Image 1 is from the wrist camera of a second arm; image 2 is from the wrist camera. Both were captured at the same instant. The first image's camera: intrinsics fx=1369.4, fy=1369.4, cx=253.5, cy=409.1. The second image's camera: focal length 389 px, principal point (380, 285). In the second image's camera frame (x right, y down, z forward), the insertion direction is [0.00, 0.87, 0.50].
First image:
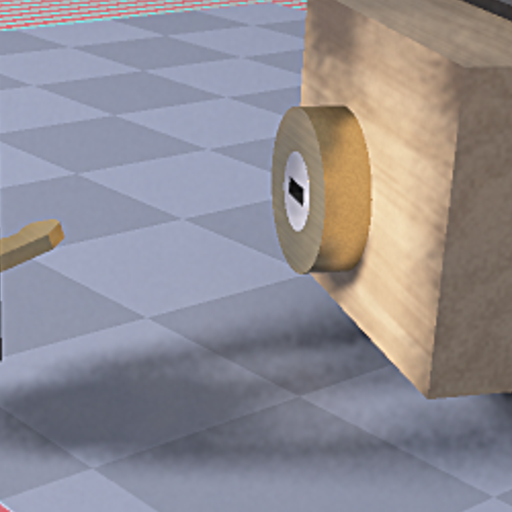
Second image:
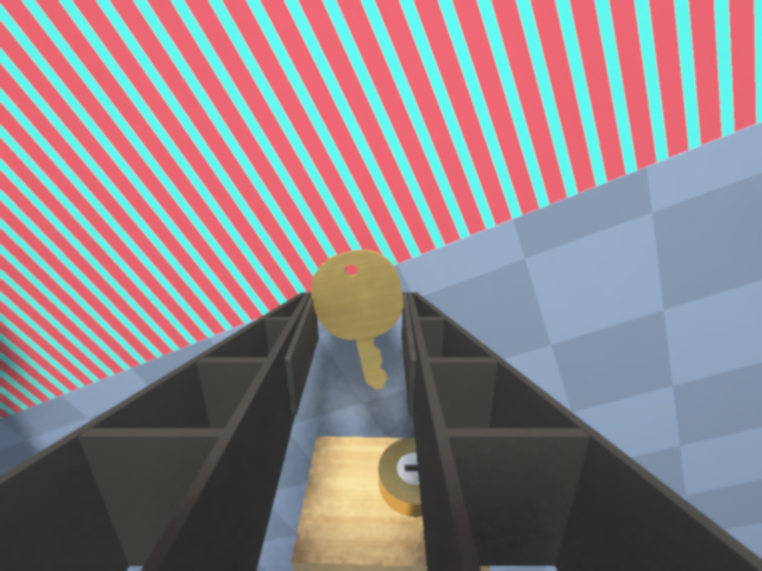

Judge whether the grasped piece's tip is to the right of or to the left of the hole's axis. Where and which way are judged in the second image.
left
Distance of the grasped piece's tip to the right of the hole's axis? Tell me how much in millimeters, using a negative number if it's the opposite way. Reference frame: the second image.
-13.3
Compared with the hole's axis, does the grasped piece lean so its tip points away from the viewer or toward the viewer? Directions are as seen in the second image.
toward
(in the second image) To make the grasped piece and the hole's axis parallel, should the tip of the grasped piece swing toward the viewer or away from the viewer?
away
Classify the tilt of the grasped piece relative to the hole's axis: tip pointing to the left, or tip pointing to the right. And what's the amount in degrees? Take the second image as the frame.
right, 13°
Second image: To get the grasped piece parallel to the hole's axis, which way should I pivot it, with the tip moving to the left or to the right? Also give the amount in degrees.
left, 13°
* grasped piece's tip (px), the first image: (59, 227)
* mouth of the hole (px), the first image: (296, 191)
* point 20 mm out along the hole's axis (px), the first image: (181, 196)
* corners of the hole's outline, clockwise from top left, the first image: (289, 175), (304, 189), (303, 207), (288, 193)
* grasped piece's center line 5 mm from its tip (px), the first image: (30, 240)
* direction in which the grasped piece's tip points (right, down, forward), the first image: [0.84, -0.43, 0.32]
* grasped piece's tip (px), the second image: (379, 387)
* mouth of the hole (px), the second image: (414, 468)
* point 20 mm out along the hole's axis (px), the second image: (416, 433)
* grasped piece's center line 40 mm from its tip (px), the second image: (351, 270)
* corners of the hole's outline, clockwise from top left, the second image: (404, 464), (424, 464), (424, 472), (404, 471)
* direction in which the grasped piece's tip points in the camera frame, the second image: [0.21, 0.95, 0.22]
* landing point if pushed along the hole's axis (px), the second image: (379, 468)
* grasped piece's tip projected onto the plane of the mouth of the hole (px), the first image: (322, 214)
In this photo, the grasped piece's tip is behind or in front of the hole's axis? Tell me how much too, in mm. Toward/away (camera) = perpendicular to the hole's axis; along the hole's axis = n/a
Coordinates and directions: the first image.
in front, 12.7 mm
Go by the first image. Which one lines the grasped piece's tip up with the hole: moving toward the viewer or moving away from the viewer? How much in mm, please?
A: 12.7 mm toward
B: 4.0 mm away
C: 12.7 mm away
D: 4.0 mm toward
C
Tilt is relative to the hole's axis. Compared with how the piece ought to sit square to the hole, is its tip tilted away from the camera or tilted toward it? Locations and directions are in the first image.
Away from the camera
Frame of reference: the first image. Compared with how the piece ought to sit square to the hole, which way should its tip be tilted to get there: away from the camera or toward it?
Toward it
